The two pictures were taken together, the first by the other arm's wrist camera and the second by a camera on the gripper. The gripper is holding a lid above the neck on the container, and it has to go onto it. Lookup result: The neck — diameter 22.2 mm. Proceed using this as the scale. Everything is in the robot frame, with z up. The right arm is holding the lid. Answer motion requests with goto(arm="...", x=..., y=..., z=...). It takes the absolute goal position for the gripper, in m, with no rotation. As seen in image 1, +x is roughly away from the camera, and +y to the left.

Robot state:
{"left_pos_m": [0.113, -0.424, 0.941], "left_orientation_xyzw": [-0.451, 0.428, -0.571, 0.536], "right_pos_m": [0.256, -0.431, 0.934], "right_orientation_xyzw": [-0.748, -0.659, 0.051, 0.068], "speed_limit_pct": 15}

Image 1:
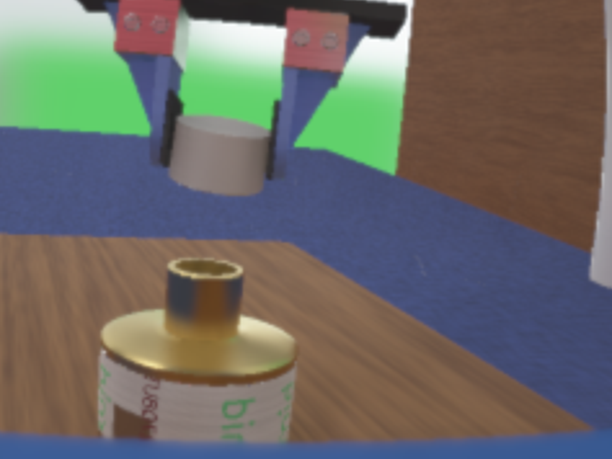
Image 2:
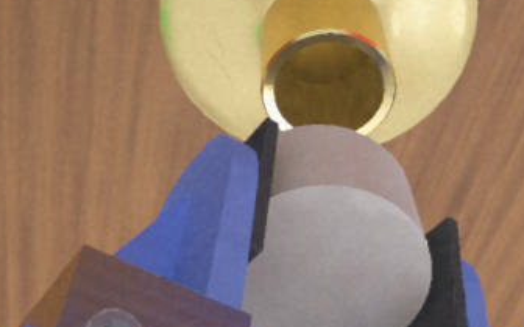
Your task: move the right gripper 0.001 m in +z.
goto(arm="right", x=0.256, y=-0.431, z=0.935)

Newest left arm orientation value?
[-0.451, 0.428, -0.571, 0.536]
